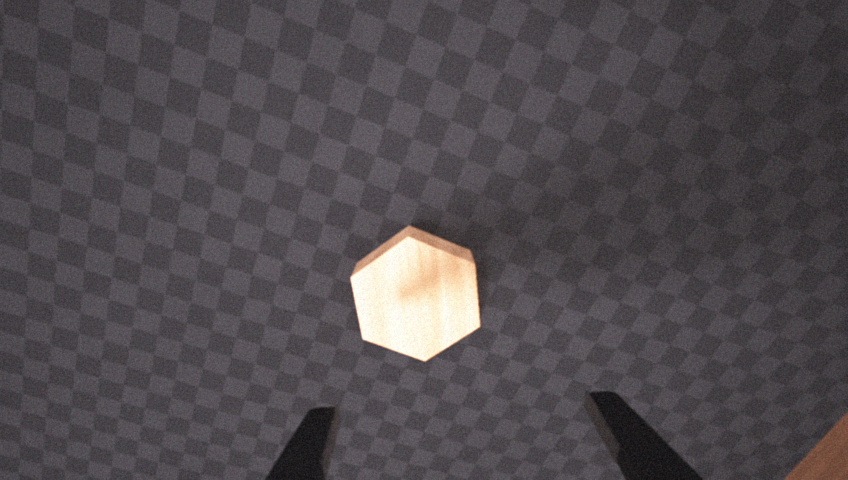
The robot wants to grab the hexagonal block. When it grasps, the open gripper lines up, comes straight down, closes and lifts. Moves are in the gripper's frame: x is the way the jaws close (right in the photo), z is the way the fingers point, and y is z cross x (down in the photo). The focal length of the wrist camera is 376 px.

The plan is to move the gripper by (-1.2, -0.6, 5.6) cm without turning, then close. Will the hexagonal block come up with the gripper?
Yes.

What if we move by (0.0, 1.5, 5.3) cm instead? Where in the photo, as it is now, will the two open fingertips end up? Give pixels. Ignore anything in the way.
(369, 345) and (530, 336)

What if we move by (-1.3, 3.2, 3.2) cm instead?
(333, 416) and (509, 406)
